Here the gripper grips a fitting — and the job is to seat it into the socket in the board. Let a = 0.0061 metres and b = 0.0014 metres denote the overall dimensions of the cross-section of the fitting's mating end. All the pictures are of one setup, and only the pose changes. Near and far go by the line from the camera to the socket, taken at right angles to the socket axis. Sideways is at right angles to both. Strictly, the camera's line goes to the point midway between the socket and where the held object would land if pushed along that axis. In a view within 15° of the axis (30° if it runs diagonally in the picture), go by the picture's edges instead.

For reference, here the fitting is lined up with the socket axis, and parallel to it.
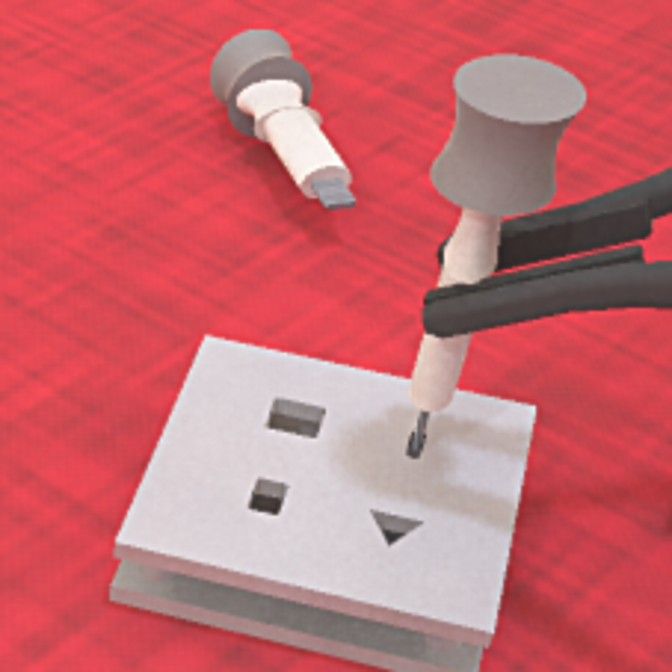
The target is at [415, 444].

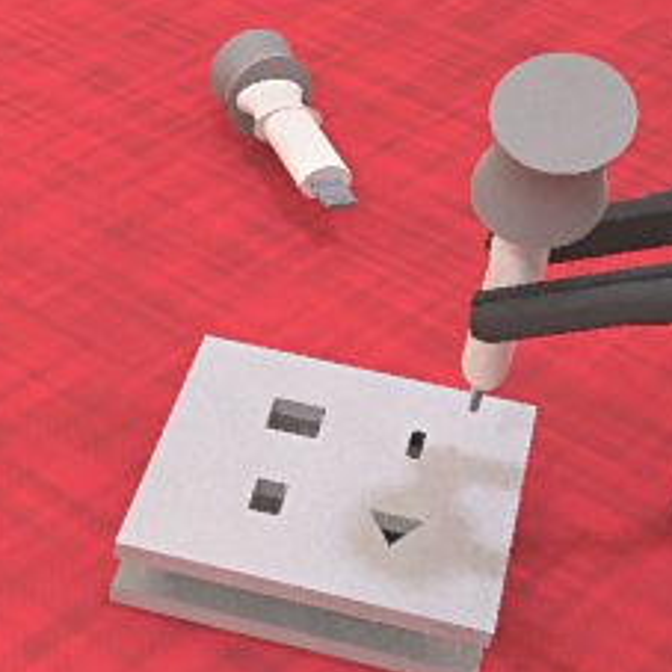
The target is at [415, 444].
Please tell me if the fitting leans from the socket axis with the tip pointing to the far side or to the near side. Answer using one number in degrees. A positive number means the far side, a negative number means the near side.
19

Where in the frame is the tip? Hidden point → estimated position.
[474, 397]

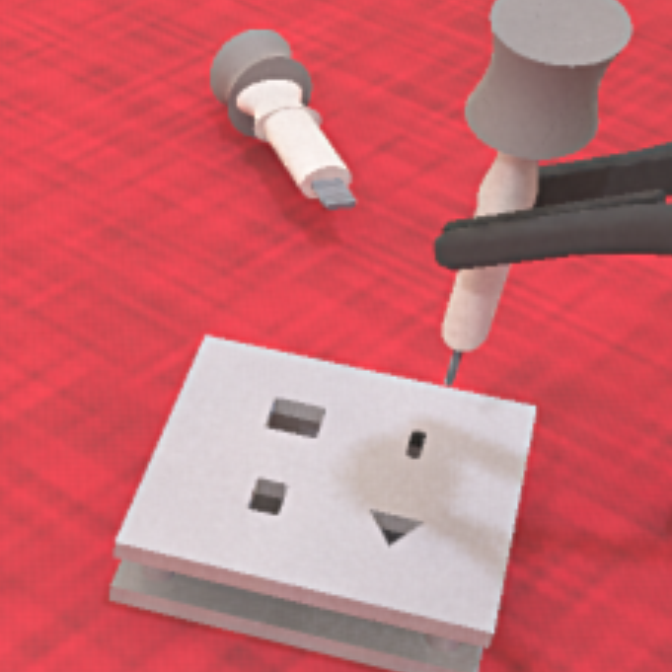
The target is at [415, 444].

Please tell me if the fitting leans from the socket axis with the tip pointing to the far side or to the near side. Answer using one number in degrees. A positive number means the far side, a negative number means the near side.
7

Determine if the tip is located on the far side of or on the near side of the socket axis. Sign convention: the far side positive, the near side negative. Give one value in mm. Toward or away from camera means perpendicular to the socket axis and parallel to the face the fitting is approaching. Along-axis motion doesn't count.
2.4

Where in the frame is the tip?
[451, 373]

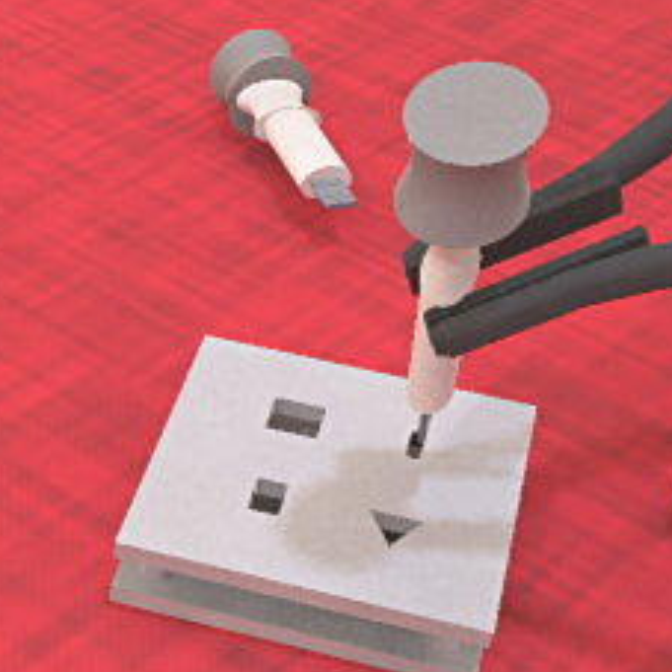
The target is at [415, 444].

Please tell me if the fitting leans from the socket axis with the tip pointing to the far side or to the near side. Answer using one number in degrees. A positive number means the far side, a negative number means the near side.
13

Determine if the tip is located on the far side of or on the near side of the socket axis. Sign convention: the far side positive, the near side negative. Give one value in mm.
-5.6

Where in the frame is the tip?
[424, 428]

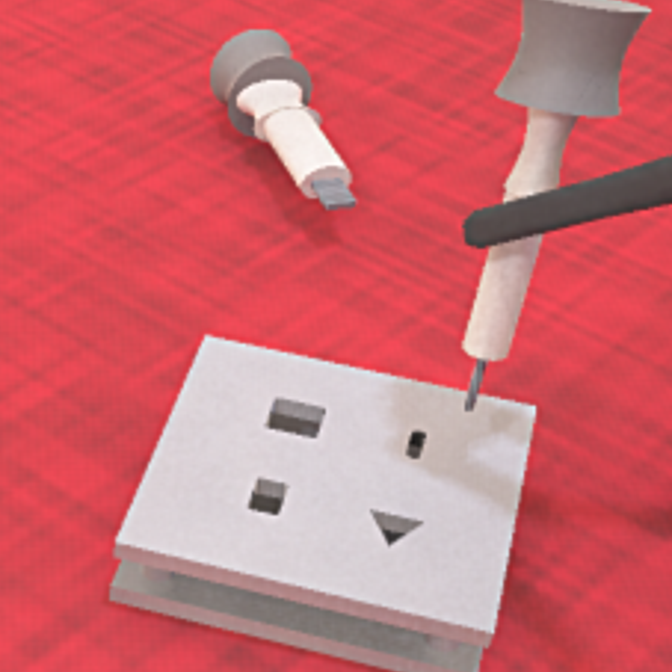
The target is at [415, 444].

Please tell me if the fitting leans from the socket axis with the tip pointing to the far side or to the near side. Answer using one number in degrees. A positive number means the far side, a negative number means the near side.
-17

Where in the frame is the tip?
[468, 405]

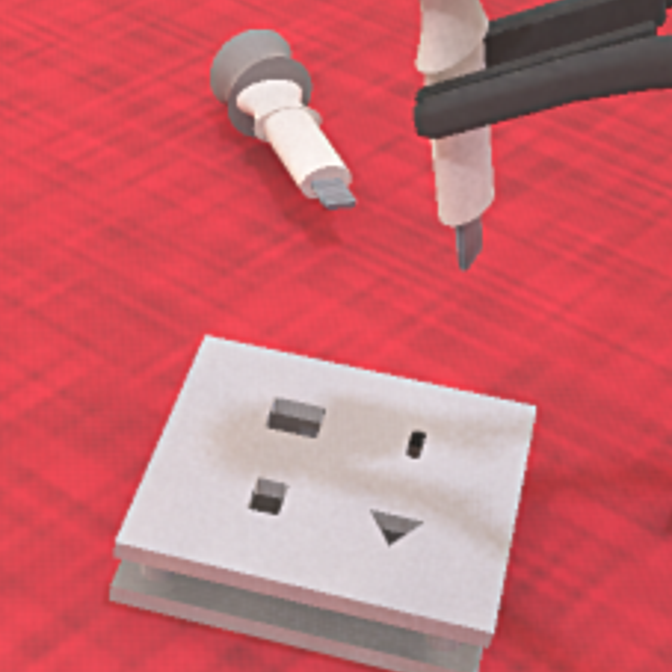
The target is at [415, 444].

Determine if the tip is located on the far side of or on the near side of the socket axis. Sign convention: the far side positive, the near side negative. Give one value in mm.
3.1

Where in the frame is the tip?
[471, 259]

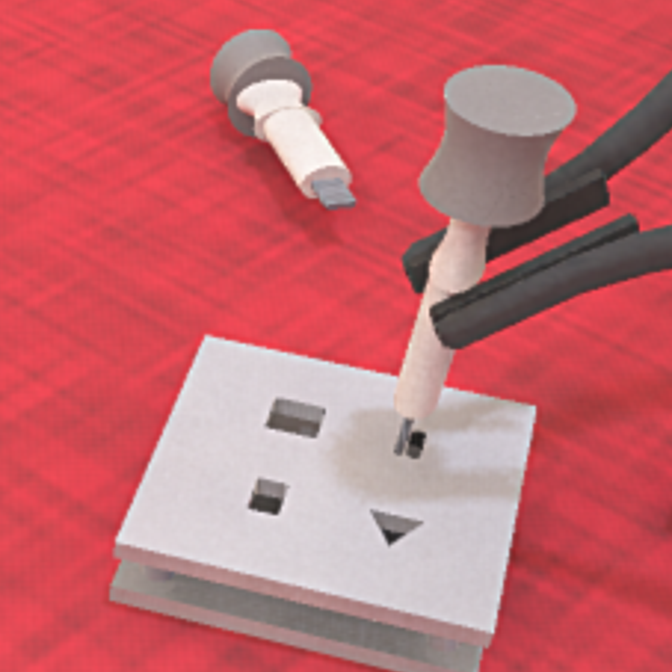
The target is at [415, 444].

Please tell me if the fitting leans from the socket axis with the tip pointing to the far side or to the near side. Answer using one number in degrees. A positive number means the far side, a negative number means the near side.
0

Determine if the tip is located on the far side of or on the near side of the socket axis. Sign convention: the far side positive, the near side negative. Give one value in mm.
-1.1

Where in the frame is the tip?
[401, 444]

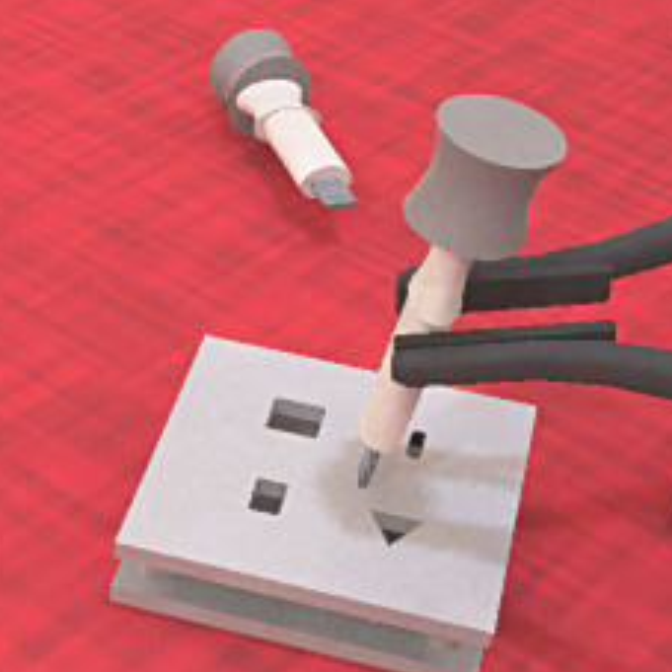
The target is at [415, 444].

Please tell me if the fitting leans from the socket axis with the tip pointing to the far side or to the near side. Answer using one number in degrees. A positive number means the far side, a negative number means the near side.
-2

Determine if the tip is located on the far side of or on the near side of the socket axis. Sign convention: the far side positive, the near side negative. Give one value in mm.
-10.7

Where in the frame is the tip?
[362, 477]
